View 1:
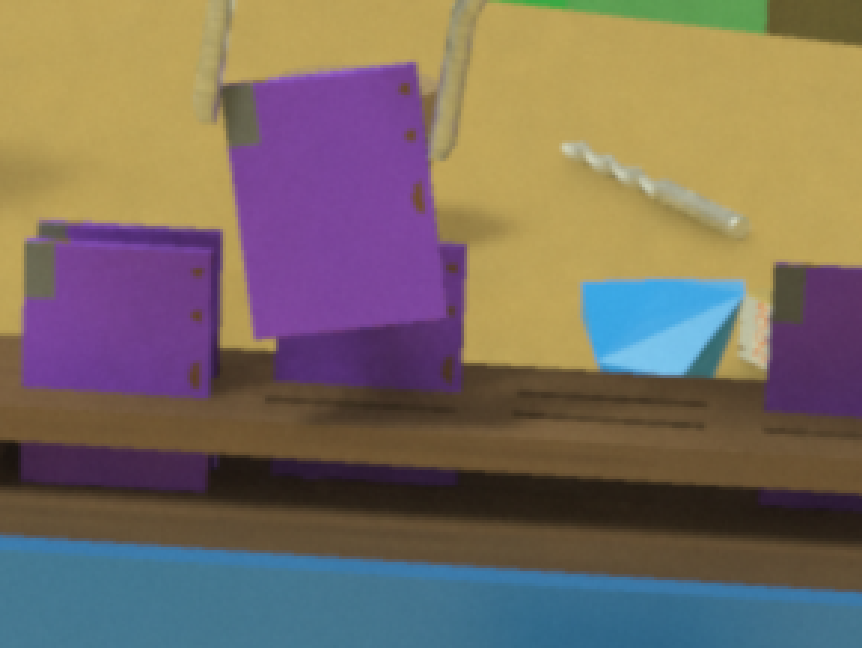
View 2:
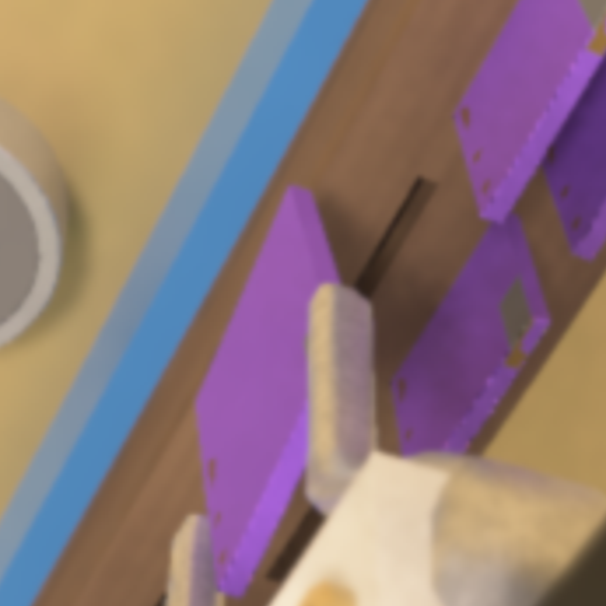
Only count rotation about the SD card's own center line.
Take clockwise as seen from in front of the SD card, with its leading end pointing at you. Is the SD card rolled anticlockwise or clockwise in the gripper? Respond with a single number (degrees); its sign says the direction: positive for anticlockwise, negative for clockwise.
0
